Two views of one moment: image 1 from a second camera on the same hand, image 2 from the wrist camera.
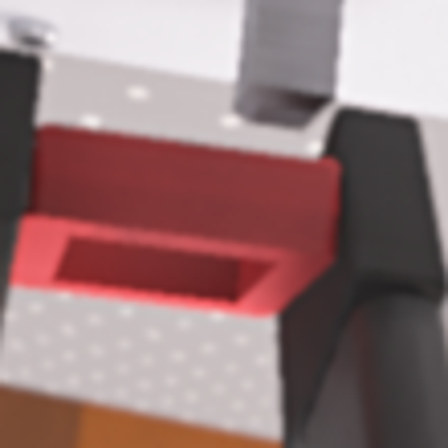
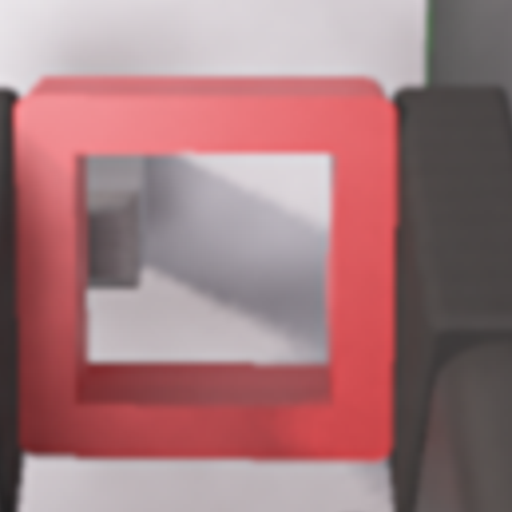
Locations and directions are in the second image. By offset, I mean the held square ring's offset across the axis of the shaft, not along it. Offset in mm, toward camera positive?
3.1 mm

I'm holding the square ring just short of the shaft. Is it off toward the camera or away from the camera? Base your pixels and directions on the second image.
It's off toward the camera.

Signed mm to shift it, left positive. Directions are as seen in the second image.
8.3 mm

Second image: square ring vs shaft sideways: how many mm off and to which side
8.3 mm, right
